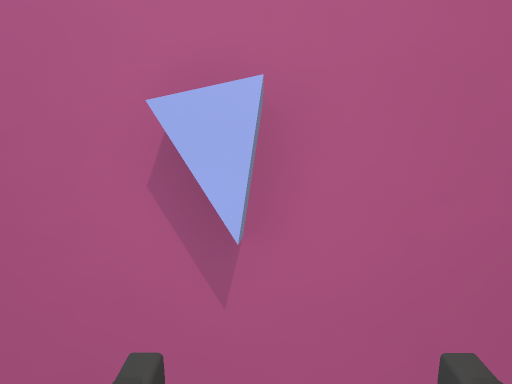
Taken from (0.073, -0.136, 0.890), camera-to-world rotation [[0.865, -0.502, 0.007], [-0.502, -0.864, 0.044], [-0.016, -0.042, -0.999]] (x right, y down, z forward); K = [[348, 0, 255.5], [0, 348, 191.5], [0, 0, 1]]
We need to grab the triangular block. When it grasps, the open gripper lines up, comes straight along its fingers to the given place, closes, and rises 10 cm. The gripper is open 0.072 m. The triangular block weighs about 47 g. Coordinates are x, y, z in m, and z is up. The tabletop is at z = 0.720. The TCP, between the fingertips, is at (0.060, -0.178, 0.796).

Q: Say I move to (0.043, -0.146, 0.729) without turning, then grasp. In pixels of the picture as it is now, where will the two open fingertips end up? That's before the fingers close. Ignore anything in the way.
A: (137, 259) and (294, 258)

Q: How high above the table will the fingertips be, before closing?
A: 0.009 m

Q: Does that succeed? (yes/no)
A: no

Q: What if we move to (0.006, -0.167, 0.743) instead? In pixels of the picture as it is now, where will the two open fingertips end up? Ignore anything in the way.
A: (73, 353) and (246, 353)

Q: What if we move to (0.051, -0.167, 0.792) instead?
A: (118, 343) and (378, 343)

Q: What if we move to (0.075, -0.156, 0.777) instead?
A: (187, 258) and (412, 257)
